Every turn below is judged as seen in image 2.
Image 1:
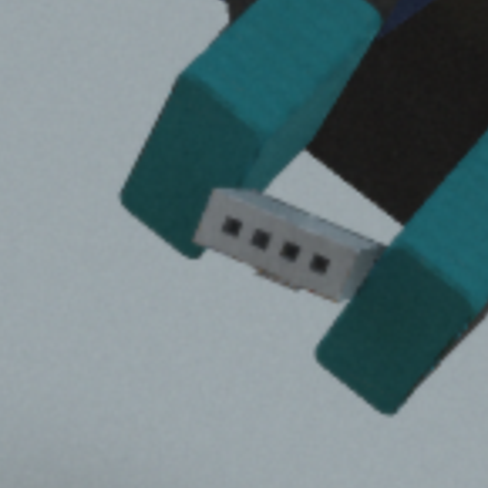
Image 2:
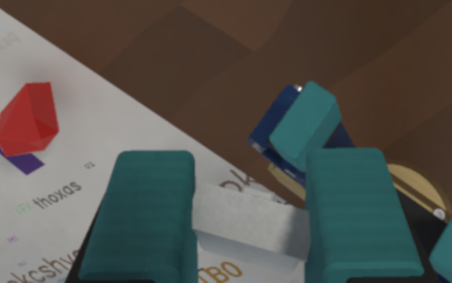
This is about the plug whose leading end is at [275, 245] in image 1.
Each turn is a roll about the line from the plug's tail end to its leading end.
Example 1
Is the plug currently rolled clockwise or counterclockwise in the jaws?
clockwise
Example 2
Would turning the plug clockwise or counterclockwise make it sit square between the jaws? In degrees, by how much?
counterclockwise, 15.3°
